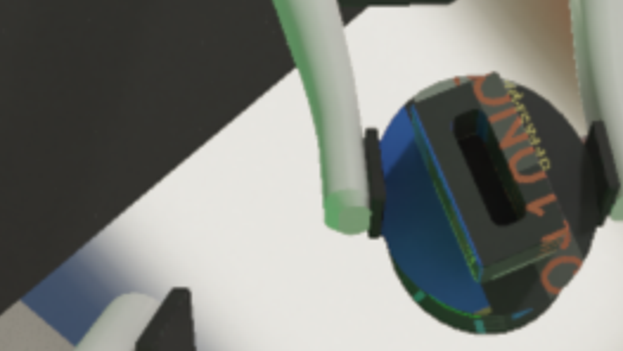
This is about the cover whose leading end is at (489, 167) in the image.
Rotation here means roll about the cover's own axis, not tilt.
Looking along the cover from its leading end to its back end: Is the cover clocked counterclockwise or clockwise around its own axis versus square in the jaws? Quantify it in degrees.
Counterclockwise, 18.4 deg
